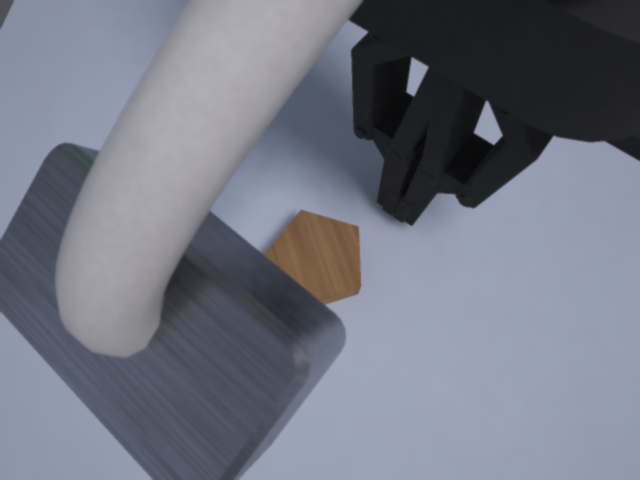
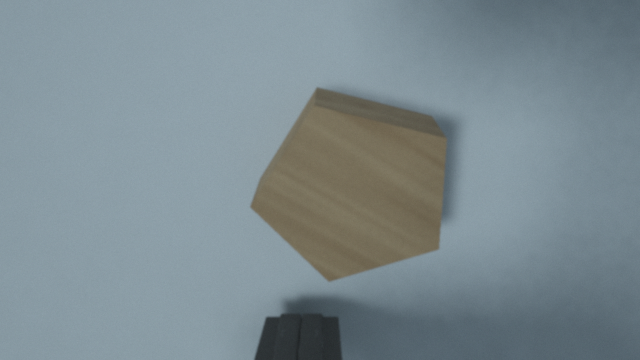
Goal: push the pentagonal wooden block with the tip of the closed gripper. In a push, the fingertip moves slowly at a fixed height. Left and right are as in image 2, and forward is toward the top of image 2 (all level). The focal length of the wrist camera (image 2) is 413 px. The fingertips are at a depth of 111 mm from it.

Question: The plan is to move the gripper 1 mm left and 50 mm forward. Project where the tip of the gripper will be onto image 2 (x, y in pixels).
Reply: (295, 175)

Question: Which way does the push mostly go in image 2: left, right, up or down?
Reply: up

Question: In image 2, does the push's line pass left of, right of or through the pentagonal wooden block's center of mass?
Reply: Left of it

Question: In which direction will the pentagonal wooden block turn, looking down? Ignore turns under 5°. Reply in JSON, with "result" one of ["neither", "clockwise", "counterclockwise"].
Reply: {"result": "clockwise"}
